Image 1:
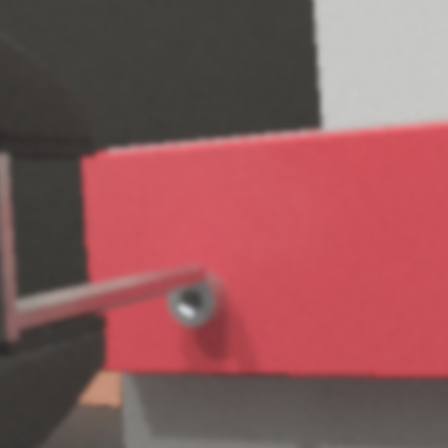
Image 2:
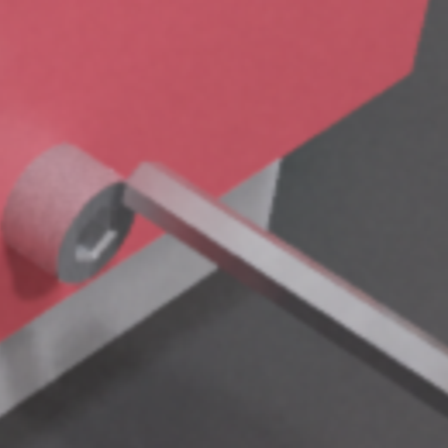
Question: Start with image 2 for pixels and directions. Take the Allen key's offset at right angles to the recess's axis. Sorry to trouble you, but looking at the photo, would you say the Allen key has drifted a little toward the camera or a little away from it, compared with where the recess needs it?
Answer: toward

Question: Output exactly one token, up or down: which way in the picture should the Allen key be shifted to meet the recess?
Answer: down
